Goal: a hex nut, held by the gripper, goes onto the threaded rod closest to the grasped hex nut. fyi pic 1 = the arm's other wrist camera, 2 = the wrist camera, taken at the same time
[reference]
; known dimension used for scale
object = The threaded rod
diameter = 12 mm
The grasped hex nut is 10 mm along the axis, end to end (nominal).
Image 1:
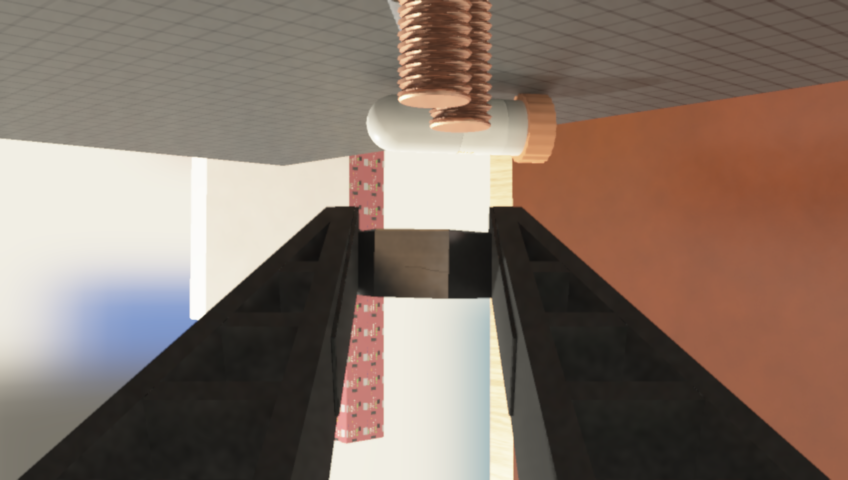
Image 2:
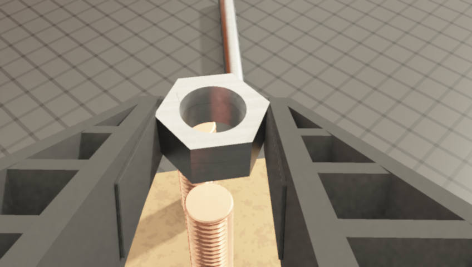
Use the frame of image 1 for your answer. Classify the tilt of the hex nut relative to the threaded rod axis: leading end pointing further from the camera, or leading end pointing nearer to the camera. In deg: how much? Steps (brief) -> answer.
If it were straight, the hex nut would be seen about 87° from end-on
It's seen about 87° from end-on
Its back end leans 87 - 87 = 0°
So: 0°
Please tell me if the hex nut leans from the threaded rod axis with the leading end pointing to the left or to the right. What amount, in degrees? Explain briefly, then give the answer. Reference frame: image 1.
Leading end at [424, 231]
10 mm back along its center line: [423, 295]
If it were straight, that would be at [424, 295]
The difference has a component of 1.3 px to the left
At about 6.36 px/mm, that's 1.3 / 6.36 = 0.2 mm
Its back end leans asin(0.2 / 10) = 1° that way, so its leading end points to the right
So: Right, 1°
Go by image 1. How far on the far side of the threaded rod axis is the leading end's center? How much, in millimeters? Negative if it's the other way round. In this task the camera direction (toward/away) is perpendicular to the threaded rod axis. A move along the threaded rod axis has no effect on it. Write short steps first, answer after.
Image 1: leading end at [424, 231], threaded rod at [434, 101]
Image 2: leading end at [213, 144], threaded rod at [208, 201]
Let g be the gap along the axis, d the offset away from image 1's camera, and s the offset to the right in image 1
s ≈ -1.6 mm
In image 1 it looks 20.2 mm out along the axis: 0.98 g + 0.19 d = 20.2
In image 2 it looks 11.5 mm out along the axis: 0.58 g + 0.81 d + 0.07 s = 11.5
Solving: g = 20.7 mm, d = -0.5 mm
So: -0.5
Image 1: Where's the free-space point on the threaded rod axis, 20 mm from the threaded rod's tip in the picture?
[434, 227]
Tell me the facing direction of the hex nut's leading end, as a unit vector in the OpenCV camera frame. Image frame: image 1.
[0.02, -1.00, 0.04]
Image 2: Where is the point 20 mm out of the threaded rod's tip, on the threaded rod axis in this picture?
[205, 144]
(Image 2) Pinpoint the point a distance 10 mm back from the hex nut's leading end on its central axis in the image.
[213, 109]
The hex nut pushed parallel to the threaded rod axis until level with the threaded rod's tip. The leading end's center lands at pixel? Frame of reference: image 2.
[215, 203]
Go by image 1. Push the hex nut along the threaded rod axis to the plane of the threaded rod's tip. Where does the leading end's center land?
[424, 101]
